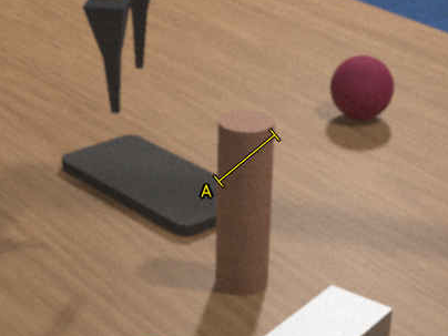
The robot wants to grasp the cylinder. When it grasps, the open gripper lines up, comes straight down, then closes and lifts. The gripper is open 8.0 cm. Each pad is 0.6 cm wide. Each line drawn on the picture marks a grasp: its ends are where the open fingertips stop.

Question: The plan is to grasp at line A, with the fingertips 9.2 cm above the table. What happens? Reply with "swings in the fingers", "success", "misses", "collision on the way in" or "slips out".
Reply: success
